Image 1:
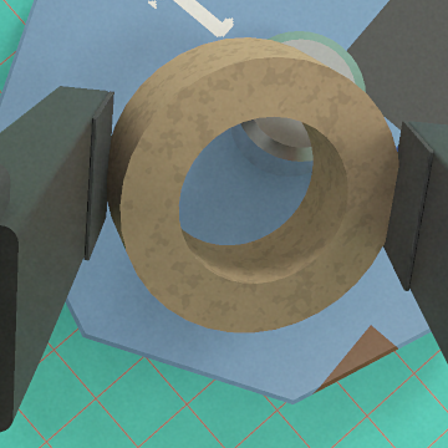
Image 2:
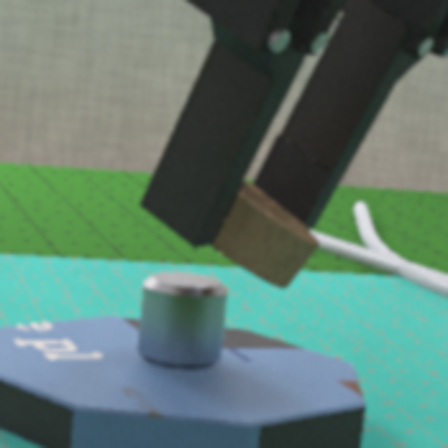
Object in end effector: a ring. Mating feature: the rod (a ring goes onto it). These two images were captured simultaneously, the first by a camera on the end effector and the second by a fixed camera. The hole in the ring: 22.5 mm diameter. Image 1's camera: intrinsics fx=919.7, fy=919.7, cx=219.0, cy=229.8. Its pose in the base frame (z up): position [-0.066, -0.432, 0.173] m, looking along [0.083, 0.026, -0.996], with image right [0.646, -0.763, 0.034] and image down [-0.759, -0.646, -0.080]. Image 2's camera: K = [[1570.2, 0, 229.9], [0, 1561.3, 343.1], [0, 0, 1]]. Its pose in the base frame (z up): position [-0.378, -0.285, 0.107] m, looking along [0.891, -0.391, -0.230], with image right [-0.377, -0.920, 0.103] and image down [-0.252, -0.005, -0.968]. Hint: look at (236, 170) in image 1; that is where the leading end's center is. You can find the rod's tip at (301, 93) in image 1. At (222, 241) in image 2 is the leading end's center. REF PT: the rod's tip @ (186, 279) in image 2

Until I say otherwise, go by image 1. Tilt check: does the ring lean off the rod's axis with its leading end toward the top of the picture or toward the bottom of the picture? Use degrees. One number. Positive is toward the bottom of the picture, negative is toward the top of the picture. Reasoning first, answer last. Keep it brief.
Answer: Leading end at (236, 170)
10 mm back along its center line: (258, 195)
If it were straight, that would be at (241, 159)
The difference has a component of 34.1 px toward the bottom of the picture
At about 7.69 px/mm, that's 34.1 / 7.69 = 4.4 mm
Its back end leans asin(4.4 / 10) = 26° that way, so its leading end points toward the top of the picture
Answer: -26
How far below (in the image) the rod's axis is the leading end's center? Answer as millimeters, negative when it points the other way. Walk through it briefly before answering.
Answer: Leading end at (236, 170), rod at (301, 93)
Gap along the axis ≈ 13.0 mm
Pushed straight on, it lands at (232, 183)
Its miss has a component of 90.3 px toward the bottom of the picture
Scale that way ≈ 6.42 px/mm
Offset = 90.3 / 6.42 = 14.1 mm
Answer: 14.1
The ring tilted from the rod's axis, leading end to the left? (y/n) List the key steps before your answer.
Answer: Leading end at (236, 170)
10 mm back along its center line: (258, 195)
If it were straight, that would be at (241, 159)
The difference has a component of 18.0 px to the right
At about 7.74 px/mm, that's 18.0 / 7.74 = 2.3 mm
Its back end leans asin(2.3 / 10) = 13° that way, so its leading end points to the left
Answer: Yes
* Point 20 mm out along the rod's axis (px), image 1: (320, 58)
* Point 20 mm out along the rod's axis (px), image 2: (194, 198)
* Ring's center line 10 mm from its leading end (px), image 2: (248, 206)
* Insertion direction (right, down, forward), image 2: [-0.10, 0.97, 0.23]
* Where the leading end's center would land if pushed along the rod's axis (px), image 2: (216, 295)
